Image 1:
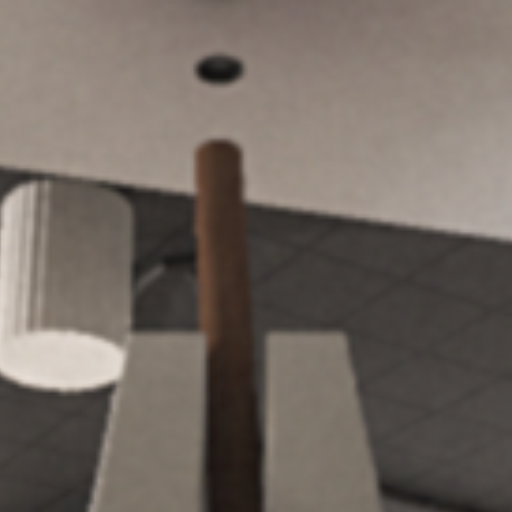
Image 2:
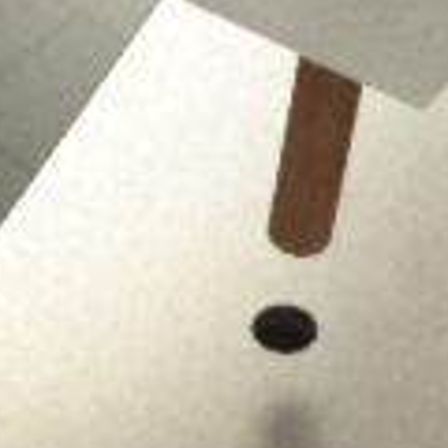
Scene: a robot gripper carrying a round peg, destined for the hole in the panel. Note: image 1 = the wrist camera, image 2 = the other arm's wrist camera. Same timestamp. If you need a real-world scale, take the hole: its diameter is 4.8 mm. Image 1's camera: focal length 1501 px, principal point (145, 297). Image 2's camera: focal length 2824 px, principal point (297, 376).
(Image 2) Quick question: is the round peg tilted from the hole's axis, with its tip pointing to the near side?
No

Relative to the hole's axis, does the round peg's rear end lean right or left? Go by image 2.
Right

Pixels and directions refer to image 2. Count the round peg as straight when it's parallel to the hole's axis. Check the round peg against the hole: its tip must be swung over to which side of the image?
Right
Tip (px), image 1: (218, 154)
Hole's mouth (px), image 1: (219, 70)
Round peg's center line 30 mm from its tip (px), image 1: (233, 453)
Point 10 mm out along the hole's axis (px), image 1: (219, 160)
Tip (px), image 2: (299, 232)
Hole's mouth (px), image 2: (284, 328)
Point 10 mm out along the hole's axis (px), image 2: (292, 228)
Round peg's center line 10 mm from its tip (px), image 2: (319, 130)
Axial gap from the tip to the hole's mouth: 9.6 mm
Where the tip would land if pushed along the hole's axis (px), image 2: (291, 328)
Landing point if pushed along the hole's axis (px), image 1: (218, 67)

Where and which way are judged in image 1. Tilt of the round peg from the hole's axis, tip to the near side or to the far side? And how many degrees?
Far side, 4 degrees
